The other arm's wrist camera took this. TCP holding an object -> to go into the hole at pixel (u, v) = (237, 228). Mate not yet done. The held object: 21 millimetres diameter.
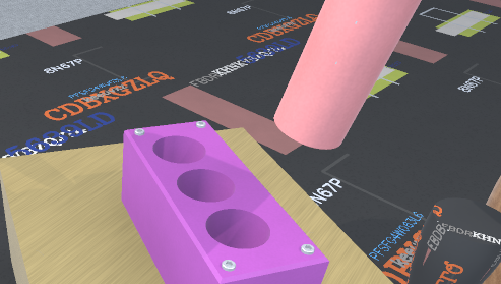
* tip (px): (307, 129)
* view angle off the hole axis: 53°
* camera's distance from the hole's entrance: 19.3 cm
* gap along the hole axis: 40.8 mm
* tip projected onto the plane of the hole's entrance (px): (277, 236)
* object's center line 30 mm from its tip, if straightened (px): (336, 25)
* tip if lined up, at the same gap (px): (260, 121)
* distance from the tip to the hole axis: 13.8 mm
